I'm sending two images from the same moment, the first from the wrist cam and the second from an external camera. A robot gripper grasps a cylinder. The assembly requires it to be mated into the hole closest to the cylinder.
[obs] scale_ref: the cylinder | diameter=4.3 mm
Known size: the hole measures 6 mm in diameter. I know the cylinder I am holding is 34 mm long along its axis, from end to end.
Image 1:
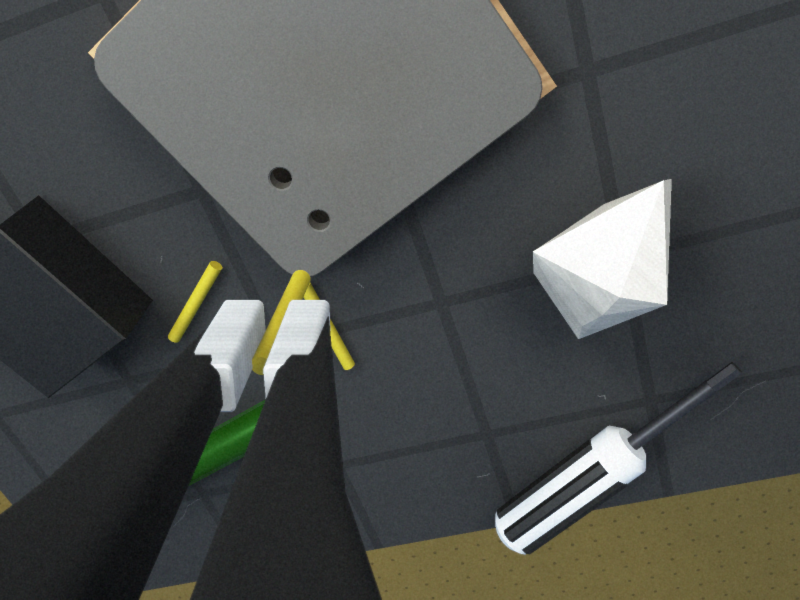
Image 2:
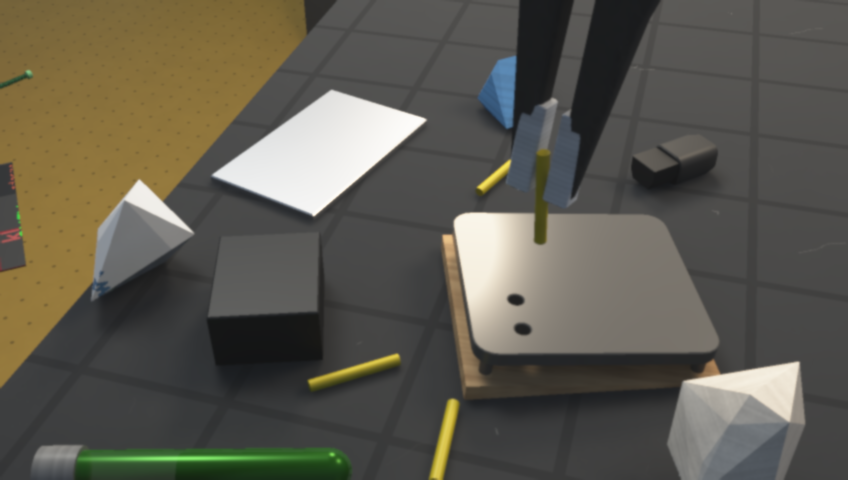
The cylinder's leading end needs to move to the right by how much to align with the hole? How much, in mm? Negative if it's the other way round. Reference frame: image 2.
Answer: 0
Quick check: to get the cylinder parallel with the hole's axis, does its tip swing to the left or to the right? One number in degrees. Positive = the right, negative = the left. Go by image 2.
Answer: -7
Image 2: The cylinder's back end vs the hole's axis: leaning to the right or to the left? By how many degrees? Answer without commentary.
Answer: 7° left
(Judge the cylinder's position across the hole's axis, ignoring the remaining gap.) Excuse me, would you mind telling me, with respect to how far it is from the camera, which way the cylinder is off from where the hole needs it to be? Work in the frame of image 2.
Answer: Too far from the camera
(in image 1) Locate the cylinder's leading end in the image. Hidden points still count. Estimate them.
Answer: (301, 278)
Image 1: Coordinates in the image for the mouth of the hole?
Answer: (319, 220)
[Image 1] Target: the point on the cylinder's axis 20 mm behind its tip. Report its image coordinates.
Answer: (280, 324)
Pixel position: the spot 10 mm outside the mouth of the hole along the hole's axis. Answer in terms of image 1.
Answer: (315, 234)
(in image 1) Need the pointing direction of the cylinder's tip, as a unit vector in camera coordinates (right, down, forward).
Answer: [0.10, -0.51, 0.85]
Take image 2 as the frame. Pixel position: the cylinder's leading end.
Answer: (540, 240)
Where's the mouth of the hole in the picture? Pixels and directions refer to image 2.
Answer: (522, 328)
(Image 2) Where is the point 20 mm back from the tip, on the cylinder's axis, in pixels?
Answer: (541, 190)
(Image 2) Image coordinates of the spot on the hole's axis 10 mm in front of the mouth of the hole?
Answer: (526, 308)
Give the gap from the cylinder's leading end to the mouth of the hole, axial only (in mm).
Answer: 39
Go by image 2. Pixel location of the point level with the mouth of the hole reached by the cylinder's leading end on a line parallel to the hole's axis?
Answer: (524, 327)
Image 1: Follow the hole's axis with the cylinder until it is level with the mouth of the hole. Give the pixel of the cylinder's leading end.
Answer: (318, 216)
